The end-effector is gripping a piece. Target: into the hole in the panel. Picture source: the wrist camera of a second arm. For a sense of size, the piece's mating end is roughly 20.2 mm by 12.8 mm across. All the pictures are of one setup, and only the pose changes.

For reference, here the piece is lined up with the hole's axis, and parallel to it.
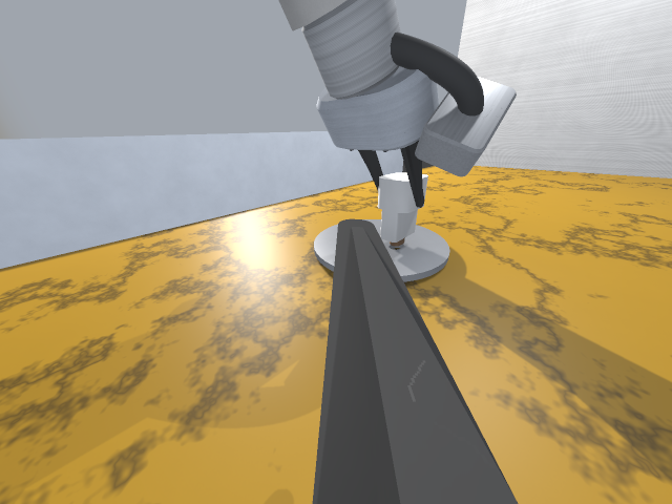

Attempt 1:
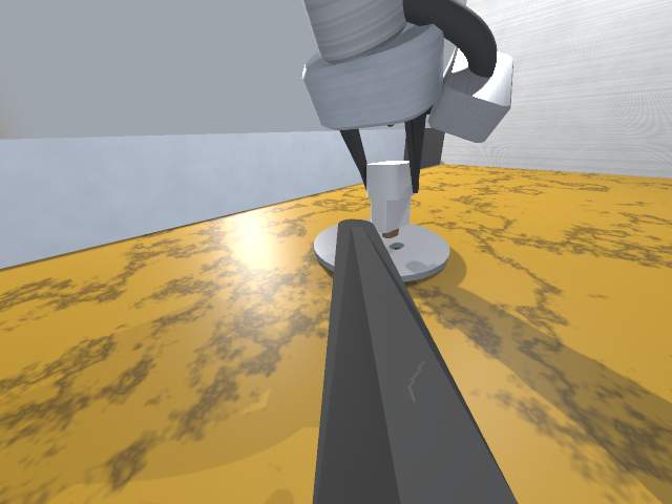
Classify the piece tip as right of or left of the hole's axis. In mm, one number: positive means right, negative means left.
-8.0

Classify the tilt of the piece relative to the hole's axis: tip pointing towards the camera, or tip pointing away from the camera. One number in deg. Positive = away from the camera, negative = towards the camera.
-2

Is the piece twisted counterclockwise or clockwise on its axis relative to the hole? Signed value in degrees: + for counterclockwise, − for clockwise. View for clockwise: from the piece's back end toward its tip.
-4

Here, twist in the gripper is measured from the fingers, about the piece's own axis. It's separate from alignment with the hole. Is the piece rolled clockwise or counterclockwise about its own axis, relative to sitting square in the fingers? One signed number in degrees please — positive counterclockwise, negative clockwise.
-20
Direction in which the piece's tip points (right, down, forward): [0.07, 0.91, 0.41]

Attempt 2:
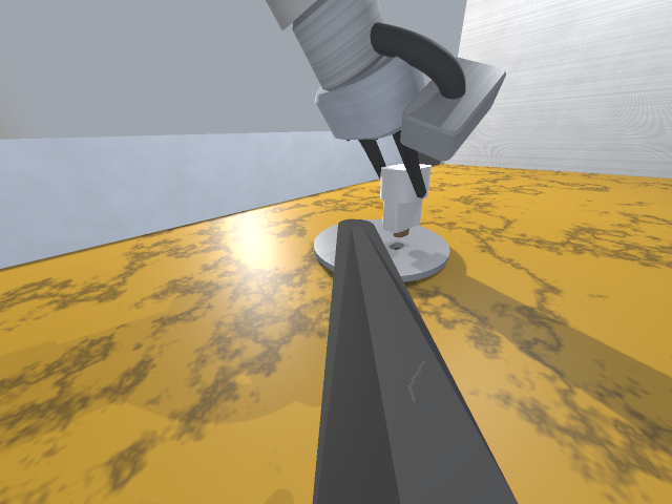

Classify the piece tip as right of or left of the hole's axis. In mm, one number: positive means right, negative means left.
3.3

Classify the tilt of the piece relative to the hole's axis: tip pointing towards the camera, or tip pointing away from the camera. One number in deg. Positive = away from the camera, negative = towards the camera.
0

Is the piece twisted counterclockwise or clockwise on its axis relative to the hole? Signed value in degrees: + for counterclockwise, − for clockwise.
-9

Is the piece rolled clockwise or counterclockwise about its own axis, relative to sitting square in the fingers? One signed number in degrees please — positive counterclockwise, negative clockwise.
0
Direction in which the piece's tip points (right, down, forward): [0.06, 0.89, 0.45]

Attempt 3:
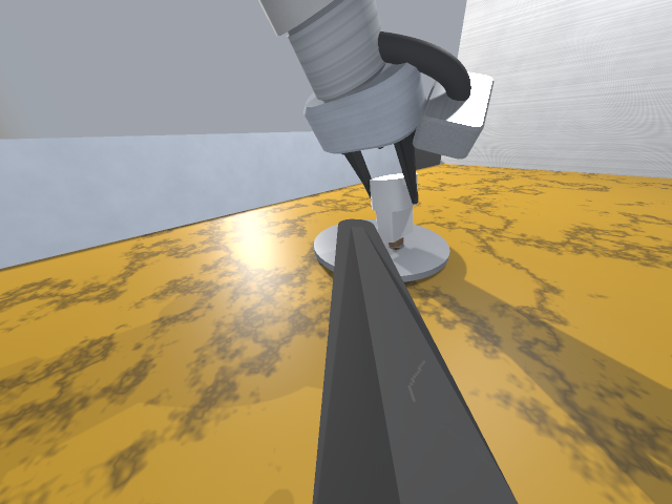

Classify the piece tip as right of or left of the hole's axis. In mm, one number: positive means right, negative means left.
-0.7

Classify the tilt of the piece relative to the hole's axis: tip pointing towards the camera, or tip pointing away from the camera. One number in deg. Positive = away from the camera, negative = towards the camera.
-4

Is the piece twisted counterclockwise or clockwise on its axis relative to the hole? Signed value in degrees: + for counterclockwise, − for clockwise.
-1

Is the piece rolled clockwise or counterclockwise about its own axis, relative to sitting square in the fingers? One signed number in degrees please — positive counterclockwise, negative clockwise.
-10
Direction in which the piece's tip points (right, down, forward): [0.13, 0.92, 0.37]
